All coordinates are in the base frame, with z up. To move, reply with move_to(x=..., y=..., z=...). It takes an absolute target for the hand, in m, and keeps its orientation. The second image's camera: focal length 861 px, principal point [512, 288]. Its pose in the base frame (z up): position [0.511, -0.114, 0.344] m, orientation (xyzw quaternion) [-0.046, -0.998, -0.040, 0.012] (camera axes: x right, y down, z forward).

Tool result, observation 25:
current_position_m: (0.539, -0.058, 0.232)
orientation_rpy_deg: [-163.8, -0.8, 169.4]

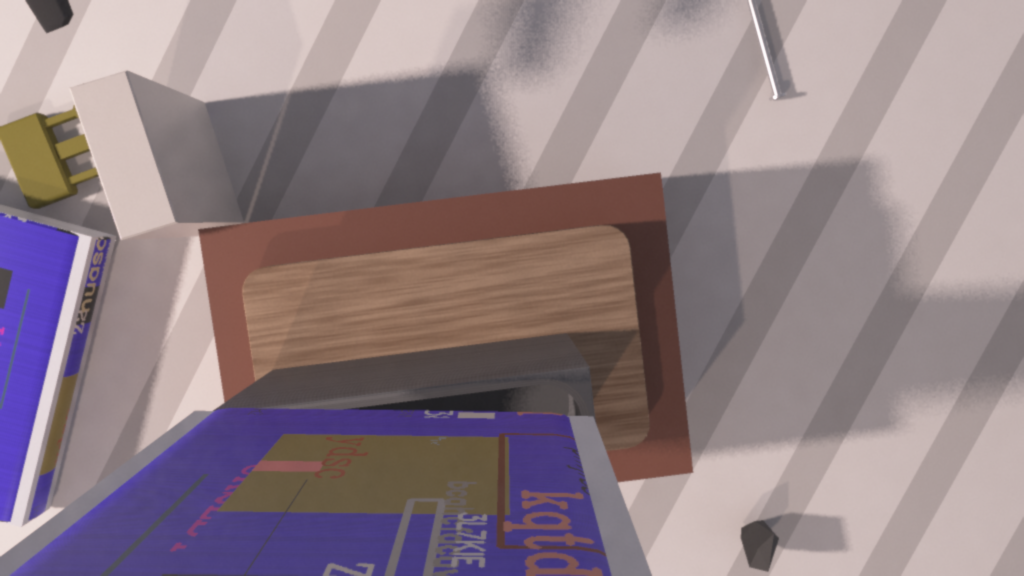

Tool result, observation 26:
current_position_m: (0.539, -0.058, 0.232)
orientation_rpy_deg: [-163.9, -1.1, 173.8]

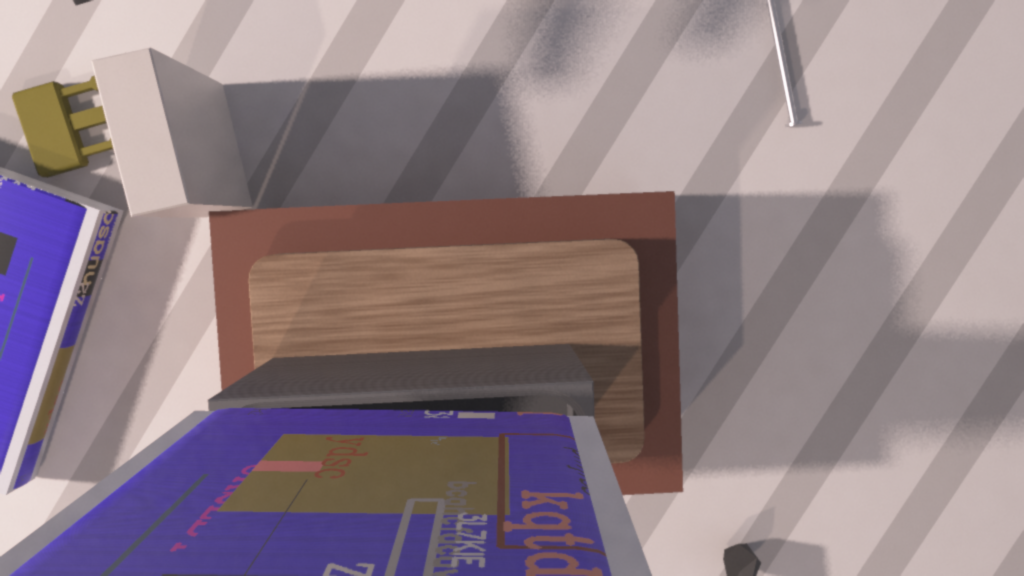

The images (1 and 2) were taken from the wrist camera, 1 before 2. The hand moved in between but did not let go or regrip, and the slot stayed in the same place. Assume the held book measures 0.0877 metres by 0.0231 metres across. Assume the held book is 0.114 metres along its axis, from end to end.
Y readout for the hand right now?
-0.058 m
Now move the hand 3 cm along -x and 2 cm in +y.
move_to(x=0.509, y=-0.038, z=0.232)
